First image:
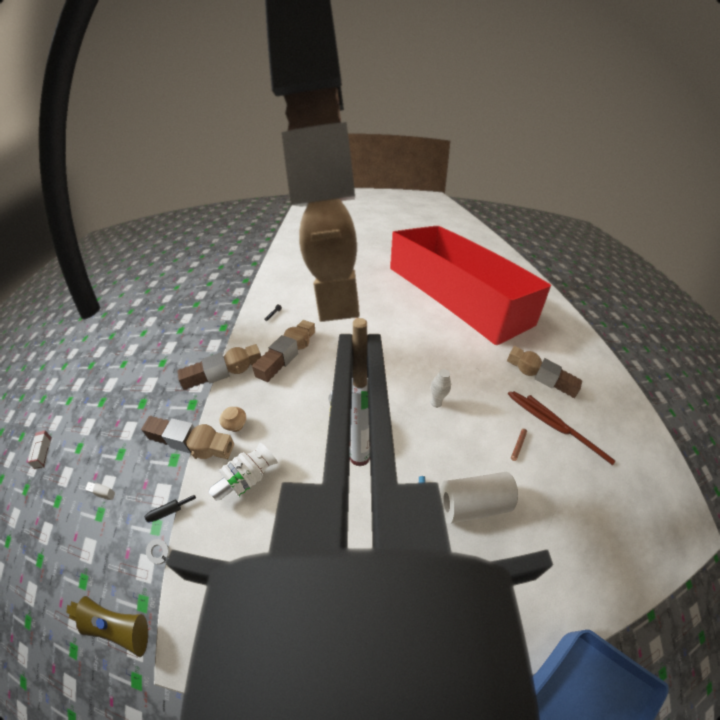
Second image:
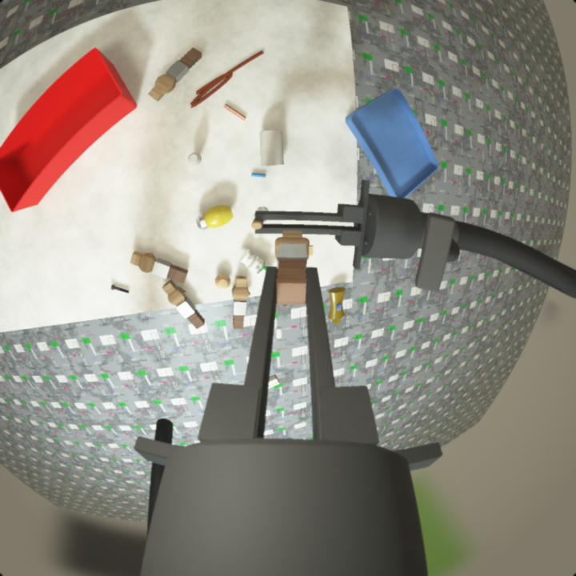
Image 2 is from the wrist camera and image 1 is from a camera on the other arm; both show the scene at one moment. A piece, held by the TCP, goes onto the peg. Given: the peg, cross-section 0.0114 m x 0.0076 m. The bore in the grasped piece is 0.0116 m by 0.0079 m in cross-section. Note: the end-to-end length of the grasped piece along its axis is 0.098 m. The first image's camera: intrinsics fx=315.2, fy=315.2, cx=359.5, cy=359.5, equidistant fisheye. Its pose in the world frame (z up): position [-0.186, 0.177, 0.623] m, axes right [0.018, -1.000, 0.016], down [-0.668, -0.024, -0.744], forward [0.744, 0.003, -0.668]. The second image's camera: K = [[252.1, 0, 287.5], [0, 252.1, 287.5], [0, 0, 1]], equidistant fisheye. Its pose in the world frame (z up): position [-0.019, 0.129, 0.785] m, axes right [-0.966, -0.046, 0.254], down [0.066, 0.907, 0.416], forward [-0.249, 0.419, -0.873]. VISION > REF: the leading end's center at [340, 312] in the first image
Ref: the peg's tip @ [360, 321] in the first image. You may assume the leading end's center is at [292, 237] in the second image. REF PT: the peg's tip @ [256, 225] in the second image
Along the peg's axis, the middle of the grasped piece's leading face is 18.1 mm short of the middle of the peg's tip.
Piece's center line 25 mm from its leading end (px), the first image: [331, 247]
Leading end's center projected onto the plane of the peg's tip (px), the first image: [341, 354]
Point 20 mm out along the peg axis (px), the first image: [360, 282]
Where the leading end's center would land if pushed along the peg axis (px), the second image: [291, 233]
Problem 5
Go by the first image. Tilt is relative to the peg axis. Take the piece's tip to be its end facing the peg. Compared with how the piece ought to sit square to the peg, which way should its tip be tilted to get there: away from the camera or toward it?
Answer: Away from the camera
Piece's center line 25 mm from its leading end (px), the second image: [292, 247]
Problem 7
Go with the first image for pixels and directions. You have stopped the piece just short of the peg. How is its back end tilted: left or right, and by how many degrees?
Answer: Left, 6°
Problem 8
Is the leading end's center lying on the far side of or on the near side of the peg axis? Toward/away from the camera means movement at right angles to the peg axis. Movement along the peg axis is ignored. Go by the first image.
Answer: Near side
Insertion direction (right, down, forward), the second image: [-0.03, -0.44, 0.90]
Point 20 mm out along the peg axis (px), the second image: [254, 229]
